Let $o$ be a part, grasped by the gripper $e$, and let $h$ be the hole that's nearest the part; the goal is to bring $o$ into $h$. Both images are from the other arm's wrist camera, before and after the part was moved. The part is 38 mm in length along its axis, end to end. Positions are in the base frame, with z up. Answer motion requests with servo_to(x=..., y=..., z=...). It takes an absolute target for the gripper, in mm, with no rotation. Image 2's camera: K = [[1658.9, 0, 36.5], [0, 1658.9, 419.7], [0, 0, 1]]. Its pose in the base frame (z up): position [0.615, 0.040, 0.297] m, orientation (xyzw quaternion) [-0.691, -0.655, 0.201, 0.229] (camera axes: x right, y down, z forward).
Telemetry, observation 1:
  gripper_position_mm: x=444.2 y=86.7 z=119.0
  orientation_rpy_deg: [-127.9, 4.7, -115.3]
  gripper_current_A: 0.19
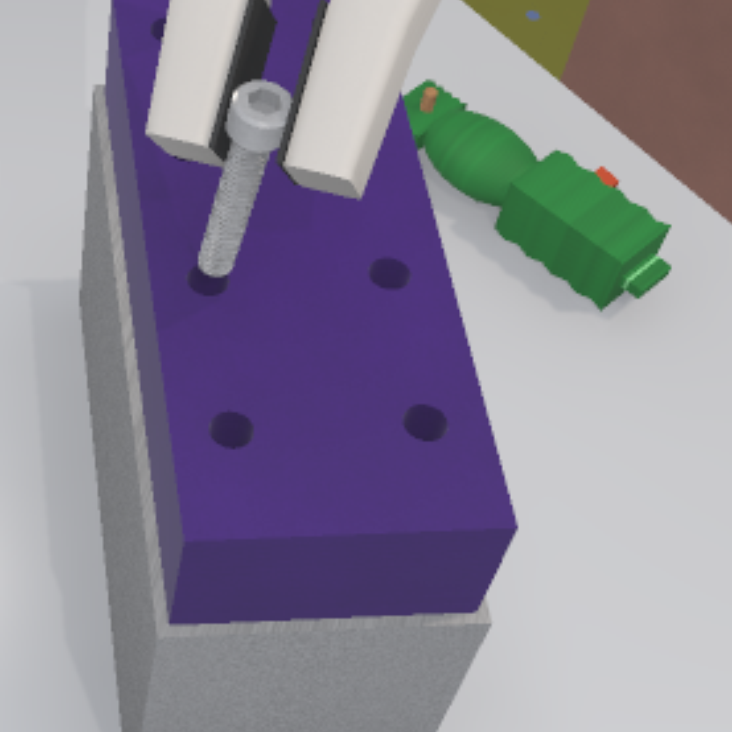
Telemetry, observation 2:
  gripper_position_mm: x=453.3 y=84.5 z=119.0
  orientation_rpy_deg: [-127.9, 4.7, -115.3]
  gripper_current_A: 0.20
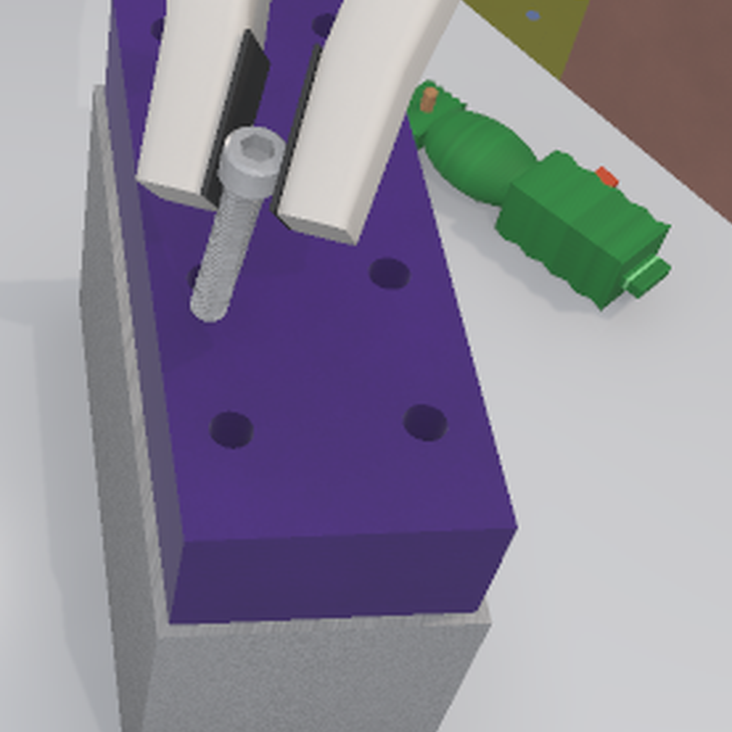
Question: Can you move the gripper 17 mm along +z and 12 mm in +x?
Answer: servo_to(x=465.3, y=84.5, z=136.0)

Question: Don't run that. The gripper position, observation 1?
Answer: x=444.2 y=86.7 z=119.0
